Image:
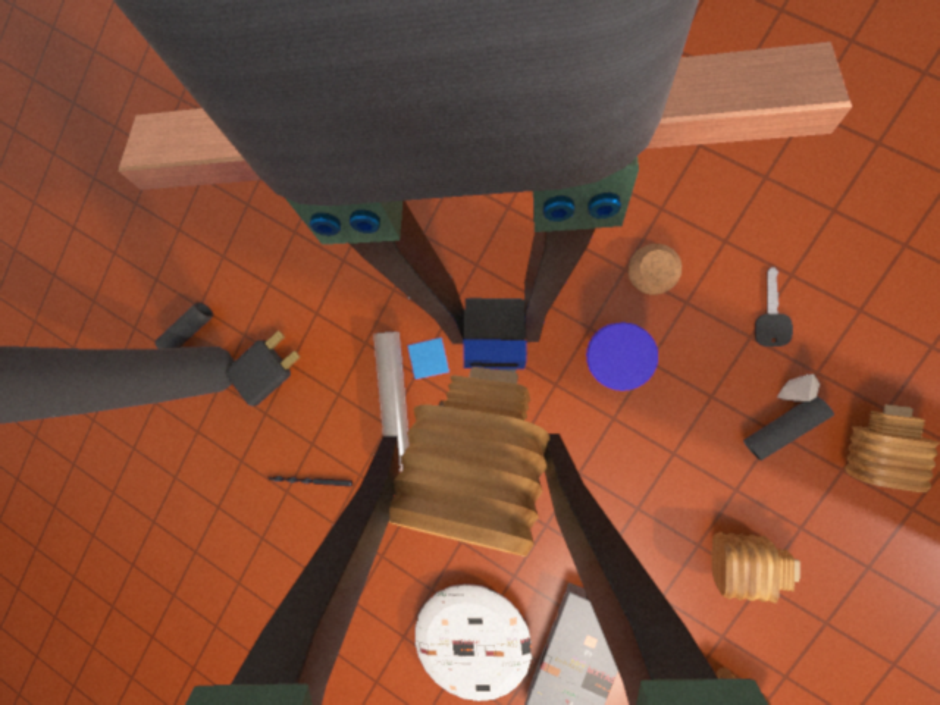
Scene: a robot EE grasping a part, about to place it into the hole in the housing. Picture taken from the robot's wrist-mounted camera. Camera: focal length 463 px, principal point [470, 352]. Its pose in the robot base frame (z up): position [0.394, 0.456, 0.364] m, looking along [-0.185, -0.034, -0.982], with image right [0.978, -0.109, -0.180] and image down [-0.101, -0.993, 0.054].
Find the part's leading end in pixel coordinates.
[494, 371]

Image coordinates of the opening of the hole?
[494, 364]

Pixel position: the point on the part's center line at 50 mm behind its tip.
[458, 535]

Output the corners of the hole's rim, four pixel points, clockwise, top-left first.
[469, 362], [519, 363], [518, 367], [469, 366]

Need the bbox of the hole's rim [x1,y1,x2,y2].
[469, 362, 519, 367]

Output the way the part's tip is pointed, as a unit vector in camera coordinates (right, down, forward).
[0.22, -0.90, 0.39]

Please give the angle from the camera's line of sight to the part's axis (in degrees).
69°

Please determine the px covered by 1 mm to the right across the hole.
3.0

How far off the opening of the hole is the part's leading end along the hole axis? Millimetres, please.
4.3 mm

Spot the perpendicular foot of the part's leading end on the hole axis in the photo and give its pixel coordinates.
[494, 377]

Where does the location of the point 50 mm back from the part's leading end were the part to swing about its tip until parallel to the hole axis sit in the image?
[494, 540]

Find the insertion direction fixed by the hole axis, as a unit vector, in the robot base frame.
[0.04, 0.90, -0.44]

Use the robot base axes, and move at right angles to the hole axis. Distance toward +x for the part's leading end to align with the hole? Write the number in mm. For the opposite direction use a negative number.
-0.9

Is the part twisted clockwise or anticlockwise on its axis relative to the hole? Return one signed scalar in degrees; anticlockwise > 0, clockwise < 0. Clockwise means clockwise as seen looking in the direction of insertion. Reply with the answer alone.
+12

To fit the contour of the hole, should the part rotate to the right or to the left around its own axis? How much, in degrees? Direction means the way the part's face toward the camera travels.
Right, 12°

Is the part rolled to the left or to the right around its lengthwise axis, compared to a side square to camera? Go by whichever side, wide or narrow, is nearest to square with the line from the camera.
Left

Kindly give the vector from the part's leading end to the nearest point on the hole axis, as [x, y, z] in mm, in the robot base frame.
[-0.9, -2.2, -4.6]

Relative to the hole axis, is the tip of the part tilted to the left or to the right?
Right

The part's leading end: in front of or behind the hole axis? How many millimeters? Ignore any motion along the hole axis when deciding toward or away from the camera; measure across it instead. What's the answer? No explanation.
In front, 5.2 mm

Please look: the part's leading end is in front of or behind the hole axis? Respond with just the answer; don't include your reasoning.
In front

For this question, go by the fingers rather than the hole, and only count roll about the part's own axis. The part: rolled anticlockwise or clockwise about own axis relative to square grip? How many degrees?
Anticlockwise, 12°

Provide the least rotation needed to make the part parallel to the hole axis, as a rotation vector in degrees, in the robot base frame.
[2, 5, 10]
